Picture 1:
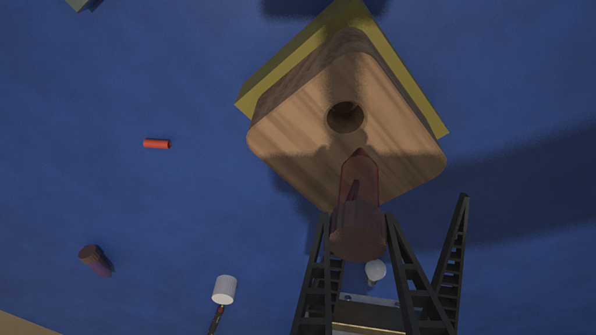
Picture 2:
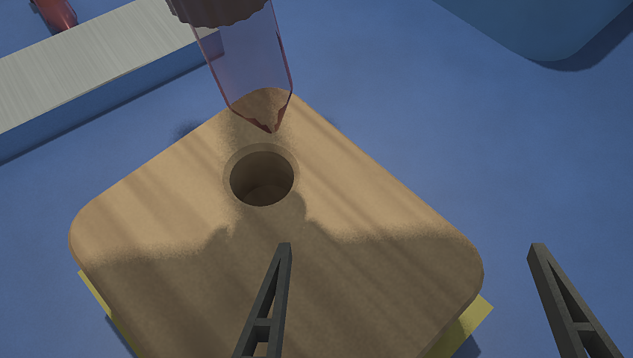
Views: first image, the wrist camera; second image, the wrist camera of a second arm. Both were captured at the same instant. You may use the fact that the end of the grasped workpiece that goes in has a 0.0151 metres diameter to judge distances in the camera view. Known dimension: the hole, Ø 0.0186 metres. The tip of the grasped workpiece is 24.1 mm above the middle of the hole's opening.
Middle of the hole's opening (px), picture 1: (345, 119)
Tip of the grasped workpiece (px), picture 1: (360, 150)
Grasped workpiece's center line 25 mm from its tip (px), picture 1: (358, 189)
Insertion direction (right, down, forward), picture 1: [0.05, -0.64, 0.76]
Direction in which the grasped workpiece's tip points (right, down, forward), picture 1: [0.18, -0.64, 0.75]
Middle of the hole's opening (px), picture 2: (261, 174)
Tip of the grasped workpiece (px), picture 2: (271, 126)
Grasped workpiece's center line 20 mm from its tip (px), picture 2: (251, 69)
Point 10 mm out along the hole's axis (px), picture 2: (257, 155)
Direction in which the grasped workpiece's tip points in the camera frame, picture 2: [0.13, 0.49, 0.86]
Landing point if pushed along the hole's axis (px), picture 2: (279, 177)
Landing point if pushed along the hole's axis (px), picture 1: (355, 122)
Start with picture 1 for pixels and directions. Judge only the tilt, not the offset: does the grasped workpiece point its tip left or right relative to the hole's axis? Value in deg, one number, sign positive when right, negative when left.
+7
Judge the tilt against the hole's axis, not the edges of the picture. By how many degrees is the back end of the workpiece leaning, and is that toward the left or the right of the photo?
7°, toward the left.
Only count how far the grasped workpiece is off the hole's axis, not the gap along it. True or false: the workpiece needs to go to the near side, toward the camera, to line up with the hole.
True
